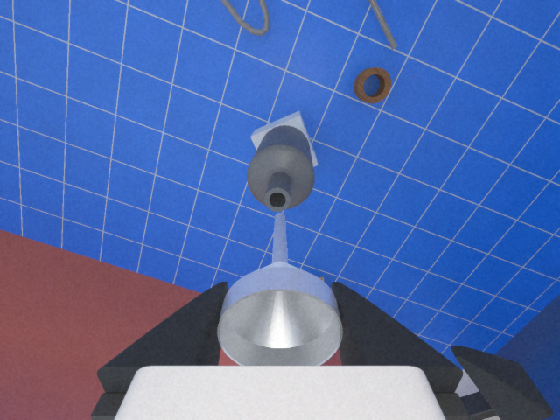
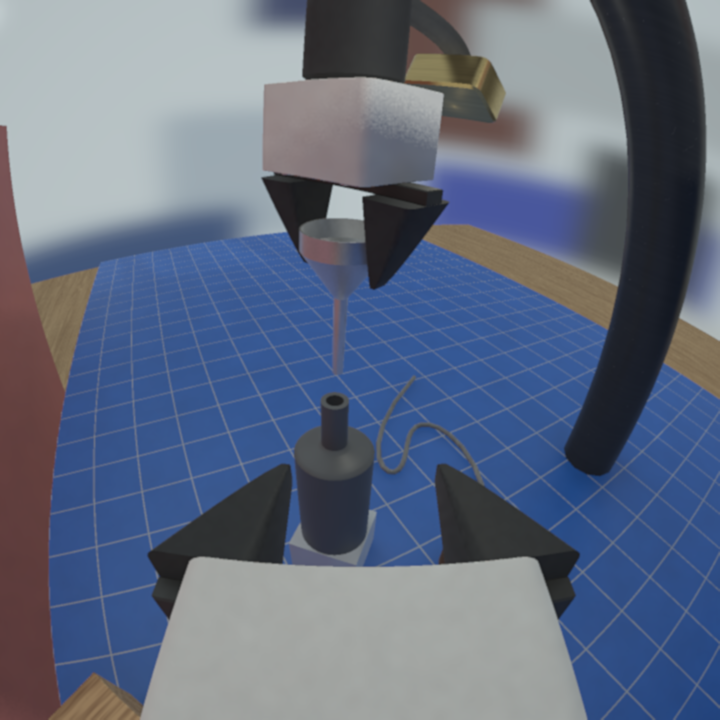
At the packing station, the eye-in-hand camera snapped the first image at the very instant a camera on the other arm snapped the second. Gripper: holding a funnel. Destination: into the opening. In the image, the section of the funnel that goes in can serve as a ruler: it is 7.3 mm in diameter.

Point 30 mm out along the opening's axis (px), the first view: x=274, y=222
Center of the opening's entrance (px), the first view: x=277, y=200
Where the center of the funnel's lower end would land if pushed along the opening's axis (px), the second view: x=337, y=403
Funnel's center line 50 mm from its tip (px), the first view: x=280, y=275
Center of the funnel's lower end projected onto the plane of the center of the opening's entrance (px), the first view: x=281, y=201
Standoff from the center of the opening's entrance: 21 mm
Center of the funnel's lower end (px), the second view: x=337, y=372
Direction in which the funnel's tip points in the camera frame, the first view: [0.00, -0.46, 0.89]
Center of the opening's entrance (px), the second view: x=334, y=400
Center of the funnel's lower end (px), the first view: x=280, y=216

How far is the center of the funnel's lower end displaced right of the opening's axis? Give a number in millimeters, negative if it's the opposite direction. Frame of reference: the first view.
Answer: 3
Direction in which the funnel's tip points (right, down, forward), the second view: [-0.07, 0.81, 0.58]
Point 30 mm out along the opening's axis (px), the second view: x=335, y=356

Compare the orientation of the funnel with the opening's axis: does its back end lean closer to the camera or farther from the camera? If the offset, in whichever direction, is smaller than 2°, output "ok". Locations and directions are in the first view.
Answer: ok
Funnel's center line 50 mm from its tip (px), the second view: x=341, y=287

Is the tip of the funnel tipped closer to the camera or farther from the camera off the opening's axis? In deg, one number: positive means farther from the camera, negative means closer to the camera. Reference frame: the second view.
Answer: 3.4

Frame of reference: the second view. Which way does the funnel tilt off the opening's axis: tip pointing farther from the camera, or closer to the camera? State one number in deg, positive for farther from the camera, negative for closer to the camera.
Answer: 3.4
